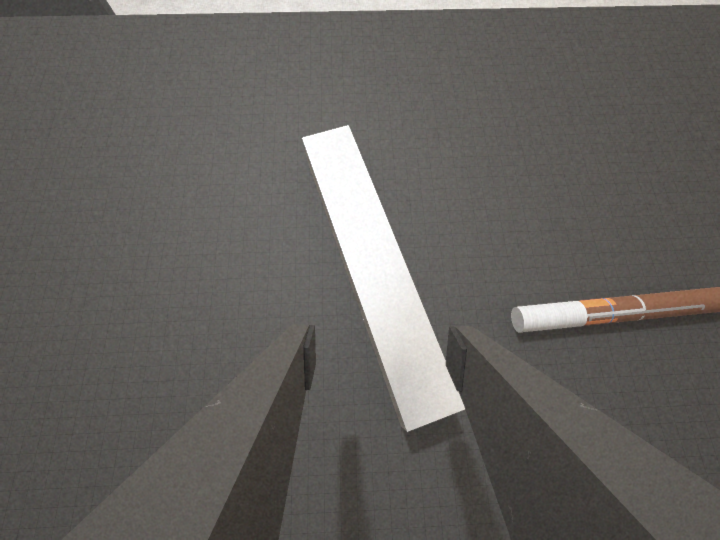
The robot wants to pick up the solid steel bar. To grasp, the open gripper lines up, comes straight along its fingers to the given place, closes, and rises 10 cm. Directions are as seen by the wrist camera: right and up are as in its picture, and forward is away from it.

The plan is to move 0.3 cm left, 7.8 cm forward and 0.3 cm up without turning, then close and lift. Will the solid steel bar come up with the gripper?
No.
